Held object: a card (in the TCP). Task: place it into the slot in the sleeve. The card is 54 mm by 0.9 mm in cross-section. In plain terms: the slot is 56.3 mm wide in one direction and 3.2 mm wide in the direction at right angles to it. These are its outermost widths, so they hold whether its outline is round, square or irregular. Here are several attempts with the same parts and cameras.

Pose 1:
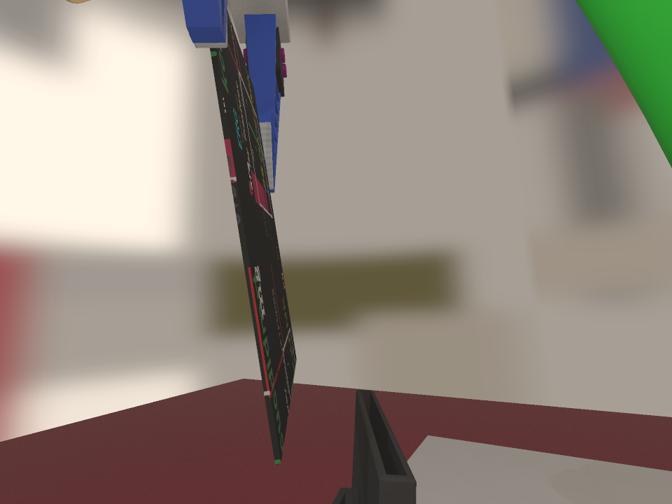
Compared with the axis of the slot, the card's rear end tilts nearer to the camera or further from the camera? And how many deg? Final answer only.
9° nearer

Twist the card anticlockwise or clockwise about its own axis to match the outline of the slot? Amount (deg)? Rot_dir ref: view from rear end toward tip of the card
4° clockwise

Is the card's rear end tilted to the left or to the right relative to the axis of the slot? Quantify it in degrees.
12° left

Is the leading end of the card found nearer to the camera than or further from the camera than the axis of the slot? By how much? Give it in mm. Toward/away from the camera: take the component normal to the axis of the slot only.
2 mm nearer

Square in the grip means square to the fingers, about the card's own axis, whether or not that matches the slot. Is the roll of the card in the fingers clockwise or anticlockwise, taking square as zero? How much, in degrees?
1° clockwise

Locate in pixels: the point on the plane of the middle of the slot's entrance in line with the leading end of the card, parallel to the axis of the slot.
(288, 415)

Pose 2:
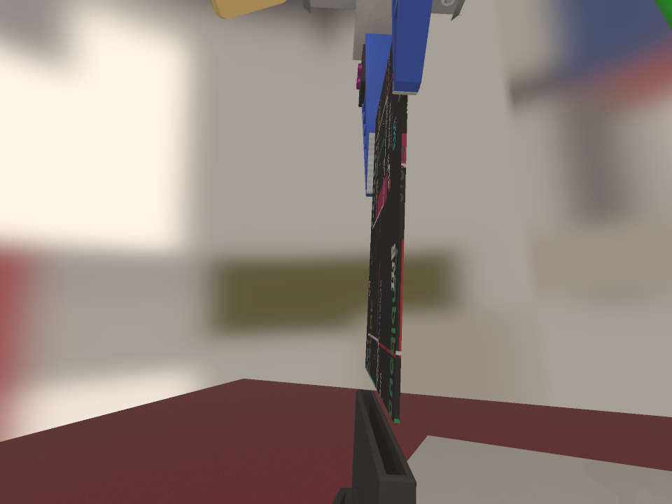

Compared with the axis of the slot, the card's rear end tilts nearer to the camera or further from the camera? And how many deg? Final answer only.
0°

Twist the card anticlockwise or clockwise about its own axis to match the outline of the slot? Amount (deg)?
0°

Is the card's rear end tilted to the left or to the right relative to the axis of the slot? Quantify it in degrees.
0°

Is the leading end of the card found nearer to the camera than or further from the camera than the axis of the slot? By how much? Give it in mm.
0 mm

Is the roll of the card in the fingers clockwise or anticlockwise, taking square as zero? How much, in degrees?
0°

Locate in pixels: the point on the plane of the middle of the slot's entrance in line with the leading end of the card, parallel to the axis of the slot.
(375, 418)

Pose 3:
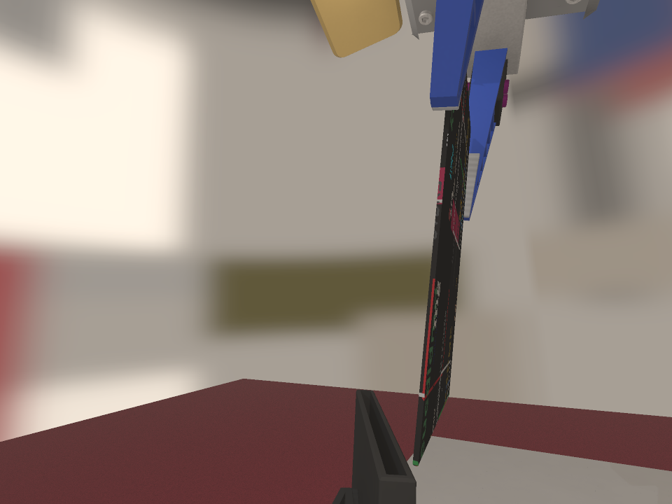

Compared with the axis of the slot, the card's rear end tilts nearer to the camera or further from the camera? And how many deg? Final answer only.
2° nearer

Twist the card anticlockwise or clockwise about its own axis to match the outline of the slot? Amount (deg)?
23° anticlockwise

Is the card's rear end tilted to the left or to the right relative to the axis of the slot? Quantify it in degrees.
4° right

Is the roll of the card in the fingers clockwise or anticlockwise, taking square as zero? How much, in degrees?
0°

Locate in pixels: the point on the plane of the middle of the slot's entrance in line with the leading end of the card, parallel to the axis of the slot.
(436, 423)

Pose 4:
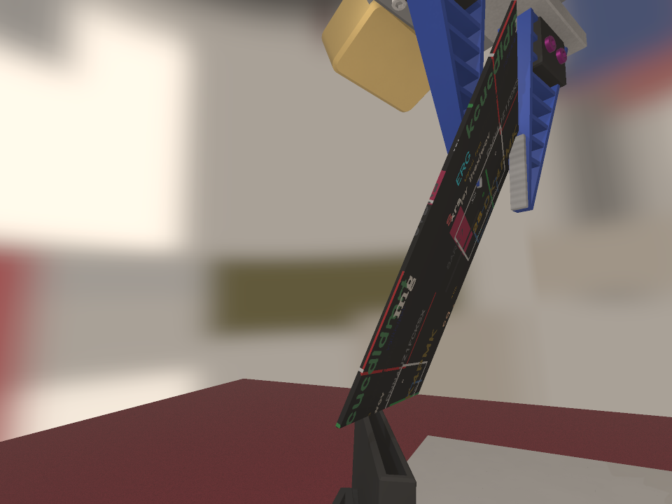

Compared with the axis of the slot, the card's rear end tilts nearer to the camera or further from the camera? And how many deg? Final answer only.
4° nearer

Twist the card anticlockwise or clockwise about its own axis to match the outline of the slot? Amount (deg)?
29° anticlockwise

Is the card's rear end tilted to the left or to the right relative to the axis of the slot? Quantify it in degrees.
20° right

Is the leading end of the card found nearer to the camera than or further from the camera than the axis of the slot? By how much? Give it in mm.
4 mm further

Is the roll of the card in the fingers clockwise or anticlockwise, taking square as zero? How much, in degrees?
24° anticlockwise

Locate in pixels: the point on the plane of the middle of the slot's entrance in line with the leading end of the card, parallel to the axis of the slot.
(387, 414)

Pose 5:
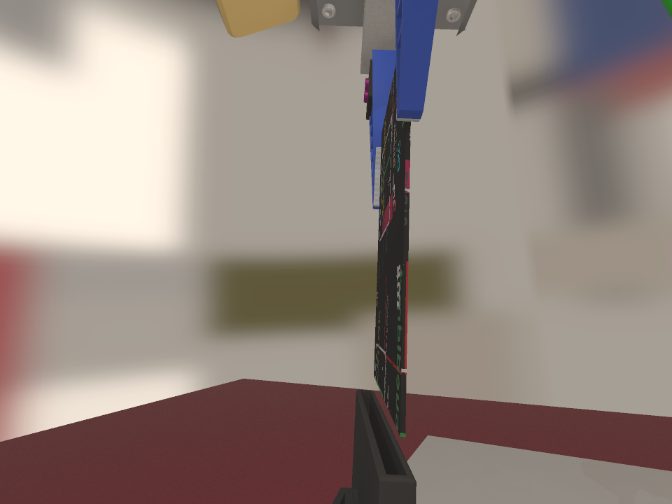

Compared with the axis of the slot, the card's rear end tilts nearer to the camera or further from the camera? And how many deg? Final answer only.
0°

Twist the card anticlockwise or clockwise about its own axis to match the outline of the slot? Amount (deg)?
2° anticlockwise

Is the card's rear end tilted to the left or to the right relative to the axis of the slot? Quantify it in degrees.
0°

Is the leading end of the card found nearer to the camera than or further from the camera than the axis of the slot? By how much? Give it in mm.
4 mm further

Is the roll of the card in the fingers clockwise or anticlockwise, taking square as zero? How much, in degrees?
0°

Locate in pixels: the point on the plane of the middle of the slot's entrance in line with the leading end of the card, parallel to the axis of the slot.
(384, 413)

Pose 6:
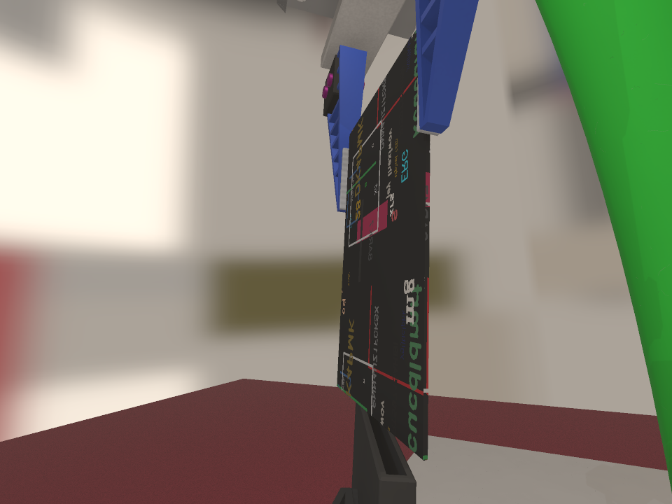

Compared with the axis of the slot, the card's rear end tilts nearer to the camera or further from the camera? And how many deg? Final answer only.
0°

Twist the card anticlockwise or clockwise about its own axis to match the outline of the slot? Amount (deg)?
15° clockwise

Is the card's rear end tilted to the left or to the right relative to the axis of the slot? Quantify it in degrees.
0°

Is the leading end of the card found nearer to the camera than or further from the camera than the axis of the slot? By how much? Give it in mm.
2 mm further

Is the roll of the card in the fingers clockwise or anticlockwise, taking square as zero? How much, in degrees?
0°

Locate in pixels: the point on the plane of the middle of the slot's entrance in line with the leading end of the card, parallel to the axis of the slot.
(367, 415)

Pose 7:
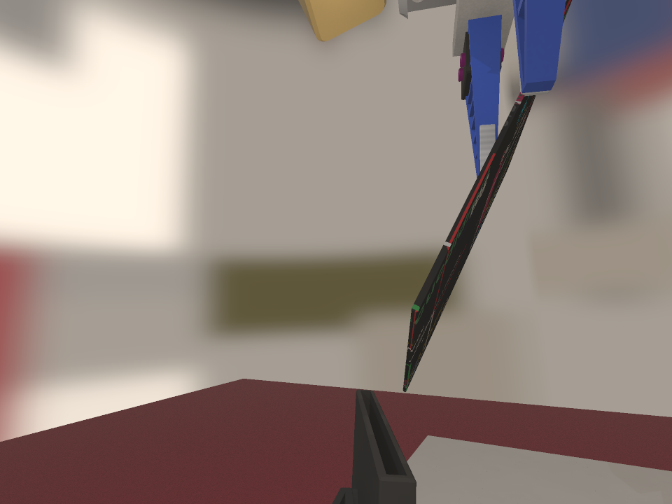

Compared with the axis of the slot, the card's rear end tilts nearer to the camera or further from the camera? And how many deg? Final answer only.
21° further

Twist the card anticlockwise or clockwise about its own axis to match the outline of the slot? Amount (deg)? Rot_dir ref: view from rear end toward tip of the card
15° anticlockwise

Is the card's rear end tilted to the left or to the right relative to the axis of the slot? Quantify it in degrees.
24° right

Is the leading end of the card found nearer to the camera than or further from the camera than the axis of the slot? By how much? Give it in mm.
17 mm nearer

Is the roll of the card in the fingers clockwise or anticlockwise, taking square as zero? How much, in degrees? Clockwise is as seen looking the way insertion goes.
5° clockwise

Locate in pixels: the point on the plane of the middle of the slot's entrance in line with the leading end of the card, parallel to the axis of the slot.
(405, 448)

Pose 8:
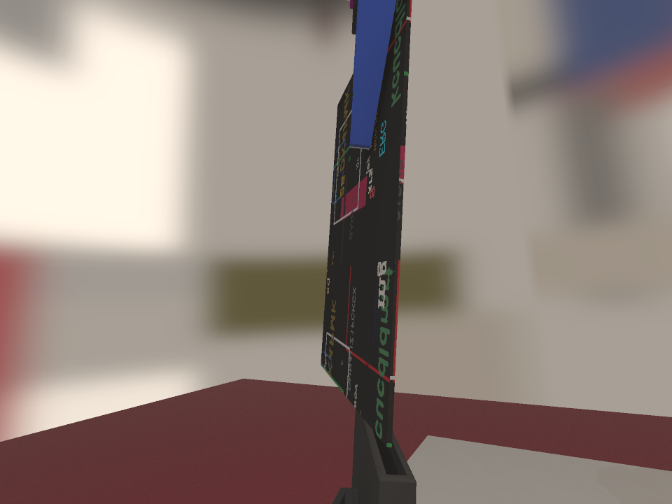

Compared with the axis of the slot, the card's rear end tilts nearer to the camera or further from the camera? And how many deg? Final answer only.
4° nearer

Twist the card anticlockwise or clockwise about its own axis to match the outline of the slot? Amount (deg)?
14° clockwise

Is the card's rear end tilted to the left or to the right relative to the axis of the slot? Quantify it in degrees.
1° right

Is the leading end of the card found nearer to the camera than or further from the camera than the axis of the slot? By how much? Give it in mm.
1 mm nearer

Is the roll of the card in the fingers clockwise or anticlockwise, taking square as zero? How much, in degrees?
14° anticlockwise

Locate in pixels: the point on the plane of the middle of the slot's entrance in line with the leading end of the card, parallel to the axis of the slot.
(343, 416)
